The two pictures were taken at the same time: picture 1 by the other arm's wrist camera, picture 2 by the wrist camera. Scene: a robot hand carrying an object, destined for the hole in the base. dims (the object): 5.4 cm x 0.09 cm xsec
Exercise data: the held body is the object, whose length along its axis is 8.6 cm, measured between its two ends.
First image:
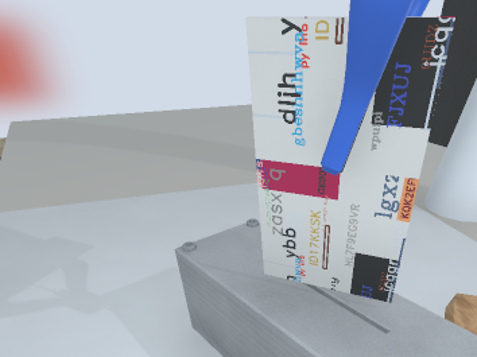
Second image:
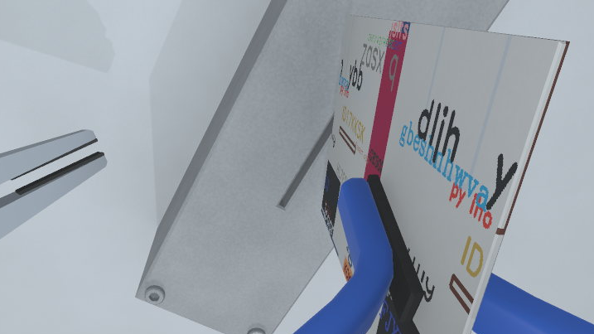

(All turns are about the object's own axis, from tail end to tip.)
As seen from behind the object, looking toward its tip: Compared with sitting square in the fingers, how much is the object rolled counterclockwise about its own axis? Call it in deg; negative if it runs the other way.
-2

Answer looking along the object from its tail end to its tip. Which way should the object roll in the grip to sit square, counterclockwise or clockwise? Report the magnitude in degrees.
2 deg counterclockwise

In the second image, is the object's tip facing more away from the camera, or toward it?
Away
